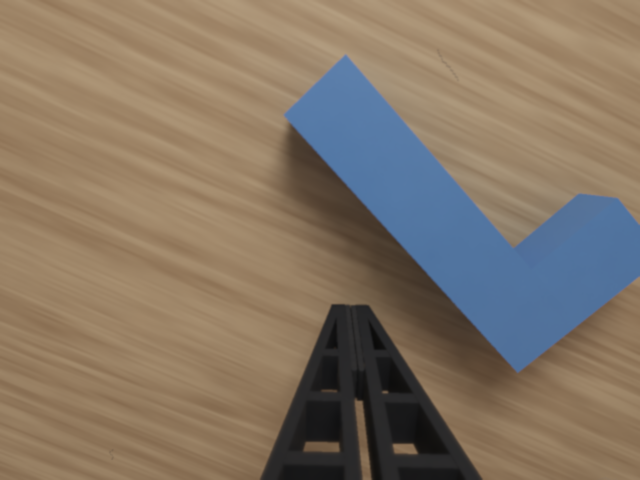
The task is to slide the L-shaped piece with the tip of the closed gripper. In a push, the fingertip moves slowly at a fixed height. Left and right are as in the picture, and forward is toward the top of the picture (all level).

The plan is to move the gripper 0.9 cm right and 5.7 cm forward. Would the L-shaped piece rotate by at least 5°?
Yes.

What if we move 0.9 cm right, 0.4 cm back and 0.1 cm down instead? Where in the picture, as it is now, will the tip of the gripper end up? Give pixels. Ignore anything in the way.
[375, 327]
